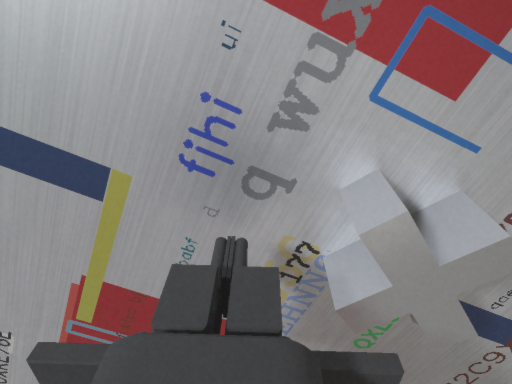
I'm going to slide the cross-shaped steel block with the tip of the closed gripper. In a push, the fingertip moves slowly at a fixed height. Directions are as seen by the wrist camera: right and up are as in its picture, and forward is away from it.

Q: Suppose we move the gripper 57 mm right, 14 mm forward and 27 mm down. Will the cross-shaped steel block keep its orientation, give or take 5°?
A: No.

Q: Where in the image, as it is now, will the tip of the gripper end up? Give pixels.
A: (359, 307)

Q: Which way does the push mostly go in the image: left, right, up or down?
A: right

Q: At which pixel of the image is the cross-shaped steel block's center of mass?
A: (408, 262)
